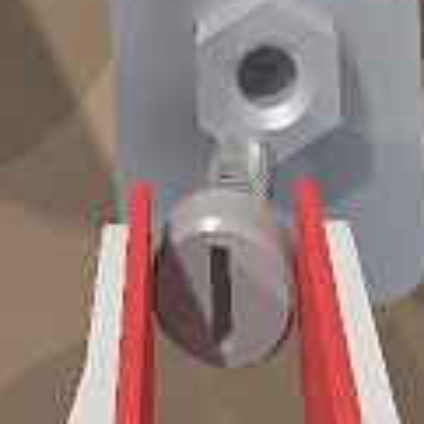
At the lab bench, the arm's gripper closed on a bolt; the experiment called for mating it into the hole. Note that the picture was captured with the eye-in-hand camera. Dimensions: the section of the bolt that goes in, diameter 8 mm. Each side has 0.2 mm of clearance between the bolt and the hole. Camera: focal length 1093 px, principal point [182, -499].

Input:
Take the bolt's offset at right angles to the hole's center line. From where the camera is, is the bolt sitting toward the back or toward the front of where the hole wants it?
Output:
back
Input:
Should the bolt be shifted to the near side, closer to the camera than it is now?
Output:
Yes
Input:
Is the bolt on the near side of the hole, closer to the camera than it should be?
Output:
No
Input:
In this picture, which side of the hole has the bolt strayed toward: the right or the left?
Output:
It has strayed toward the left.
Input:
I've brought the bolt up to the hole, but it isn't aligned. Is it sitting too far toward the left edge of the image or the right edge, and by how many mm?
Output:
The left edge, 4.3 mm
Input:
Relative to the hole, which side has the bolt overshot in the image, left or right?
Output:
Left
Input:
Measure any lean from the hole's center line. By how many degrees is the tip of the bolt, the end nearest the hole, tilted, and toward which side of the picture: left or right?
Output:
9° to the right
